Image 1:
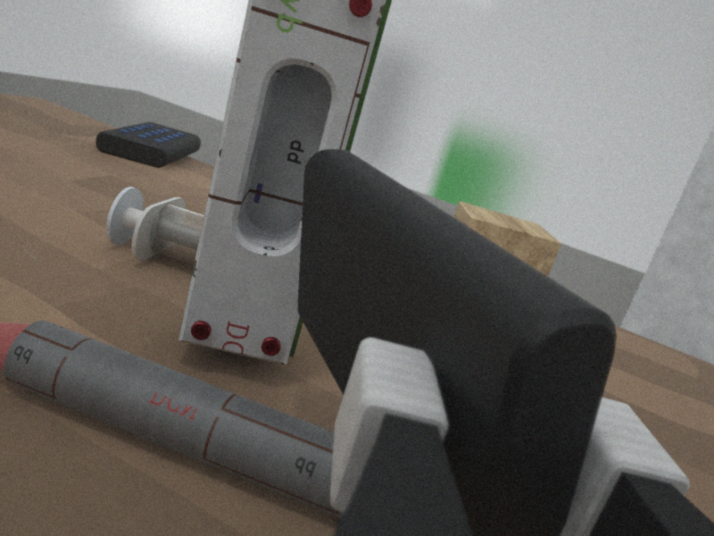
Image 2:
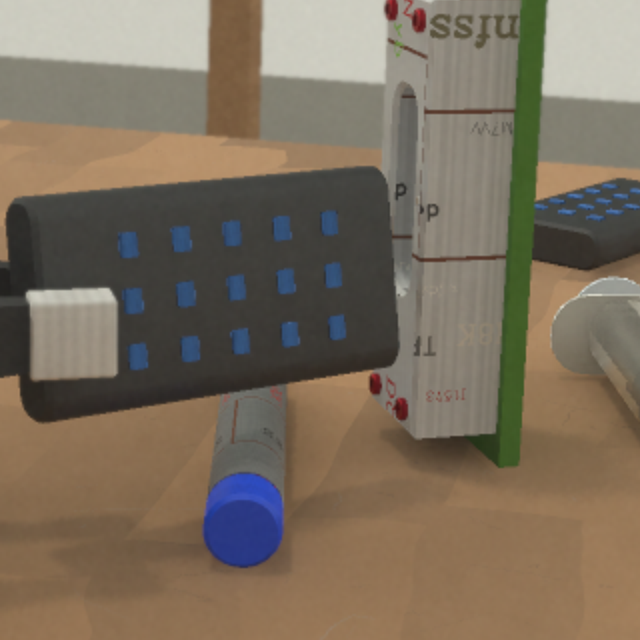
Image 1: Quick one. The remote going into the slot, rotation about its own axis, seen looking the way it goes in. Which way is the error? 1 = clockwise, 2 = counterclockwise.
2
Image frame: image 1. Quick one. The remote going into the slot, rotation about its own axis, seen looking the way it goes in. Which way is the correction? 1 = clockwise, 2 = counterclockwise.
1
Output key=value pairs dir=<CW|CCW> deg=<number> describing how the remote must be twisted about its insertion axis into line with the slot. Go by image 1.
dir=CW deg=12
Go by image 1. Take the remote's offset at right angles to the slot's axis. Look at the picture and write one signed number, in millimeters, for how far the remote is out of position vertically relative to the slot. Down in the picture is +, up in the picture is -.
+17.4 mm
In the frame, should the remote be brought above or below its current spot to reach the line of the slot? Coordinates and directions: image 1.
Above
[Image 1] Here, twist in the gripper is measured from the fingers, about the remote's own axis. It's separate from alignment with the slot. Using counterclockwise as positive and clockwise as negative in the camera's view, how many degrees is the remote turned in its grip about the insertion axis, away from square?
+12°
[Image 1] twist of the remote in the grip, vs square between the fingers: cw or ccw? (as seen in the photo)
ccw
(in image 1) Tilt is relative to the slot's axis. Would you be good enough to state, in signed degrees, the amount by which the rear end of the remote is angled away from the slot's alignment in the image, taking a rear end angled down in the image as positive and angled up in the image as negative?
+4°
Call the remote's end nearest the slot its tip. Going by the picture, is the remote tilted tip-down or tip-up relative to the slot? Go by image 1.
tip-up
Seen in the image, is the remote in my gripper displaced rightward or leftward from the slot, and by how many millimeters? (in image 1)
Rightward, 10.6 mm
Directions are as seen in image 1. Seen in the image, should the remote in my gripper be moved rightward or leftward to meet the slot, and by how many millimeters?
Leftward, 10.6 mm
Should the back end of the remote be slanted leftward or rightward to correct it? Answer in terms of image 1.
It should be slanted leftward.
